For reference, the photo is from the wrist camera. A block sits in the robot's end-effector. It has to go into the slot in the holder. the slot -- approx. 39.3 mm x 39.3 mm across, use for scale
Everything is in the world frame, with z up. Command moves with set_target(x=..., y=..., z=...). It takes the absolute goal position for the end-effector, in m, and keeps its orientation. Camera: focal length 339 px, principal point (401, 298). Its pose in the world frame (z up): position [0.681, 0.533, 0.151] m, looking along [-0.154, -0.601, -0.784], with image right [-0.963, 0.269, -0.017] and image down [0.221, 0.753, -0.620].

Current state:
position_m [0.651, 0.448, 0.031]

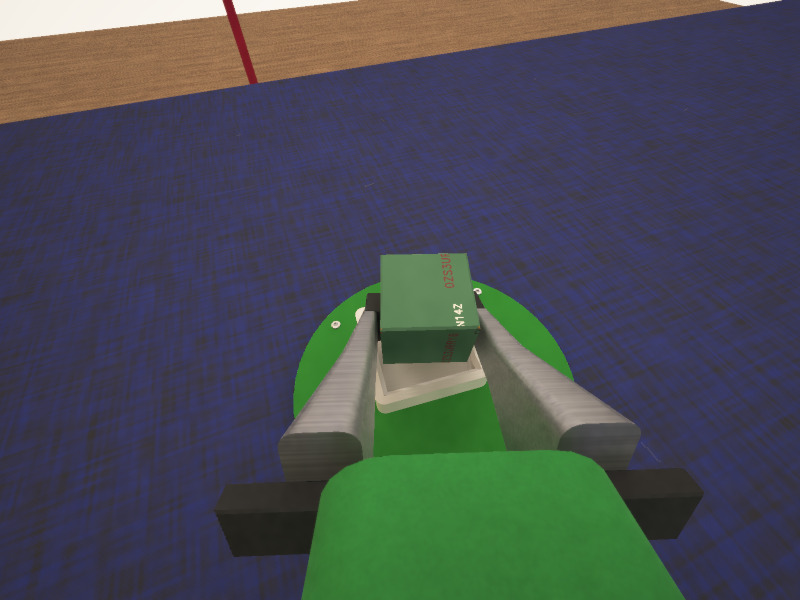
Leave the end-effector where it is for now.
set_target(x=0.651, y=0.448, z=0.031)
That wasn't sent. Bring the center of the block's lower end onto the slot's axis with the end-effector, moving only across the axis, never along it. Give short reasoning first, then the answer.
Now at [0.651, 0.448, 0.031]
Move by [0.001, 0.000, 0.000]
x: 0.651 + 0.001 = 0.652
y: 0.448 + 0.000 = 0.448
z: 0.031 + 0.000 = 0.031
Answer: set_target(x=0.652, y=0.448, z=0.031)
